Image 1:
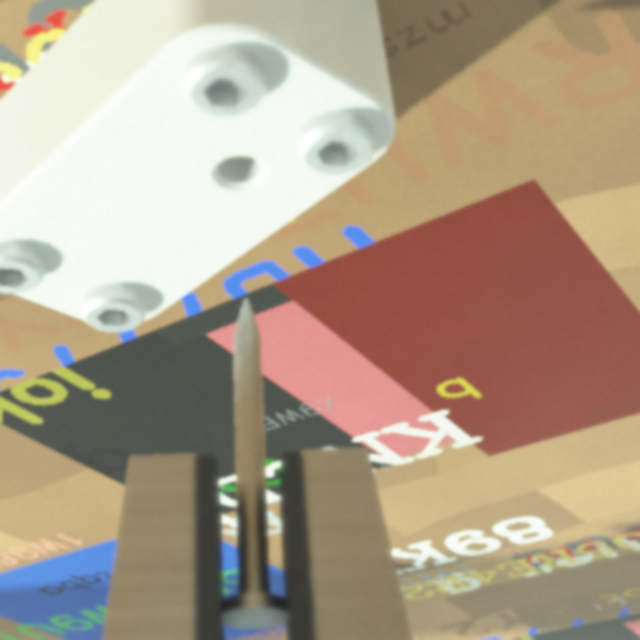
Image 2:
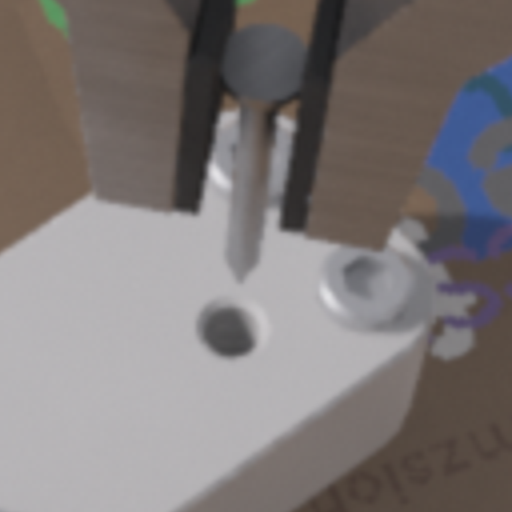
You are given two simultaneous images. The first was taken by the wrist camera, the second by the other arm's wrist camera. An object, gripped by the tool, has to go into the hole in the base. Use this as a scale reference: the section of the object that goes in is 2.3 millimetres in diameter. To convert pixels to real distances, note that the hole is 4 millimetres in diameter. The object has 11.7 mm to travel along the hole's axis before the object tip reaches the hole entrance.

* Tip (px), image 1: [246, 299]
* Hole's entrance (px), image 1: [239, 173]
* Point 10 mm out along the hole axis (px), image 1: [243, 265]
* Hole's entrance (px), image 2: [232, 328]
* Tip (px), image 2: [239, 281]
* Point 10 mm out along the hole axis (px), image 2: [242, 258]
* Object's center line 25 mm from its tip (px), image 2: [263, 73]
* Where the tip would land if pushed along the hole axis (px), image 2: [228, 362]
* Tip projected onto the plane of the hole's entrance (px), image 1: [241, 191]
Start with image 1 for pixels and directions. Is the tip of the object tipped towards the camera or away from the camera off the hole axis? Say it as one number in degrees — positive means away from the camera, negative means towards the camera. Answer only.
-1
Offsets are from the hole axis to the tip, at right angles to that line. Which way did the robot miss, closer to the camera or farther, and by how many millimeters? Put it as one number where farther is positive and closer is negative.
+3 mm
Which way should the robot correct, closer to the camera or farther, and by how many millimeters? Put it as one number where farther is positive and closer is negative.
-3 mm
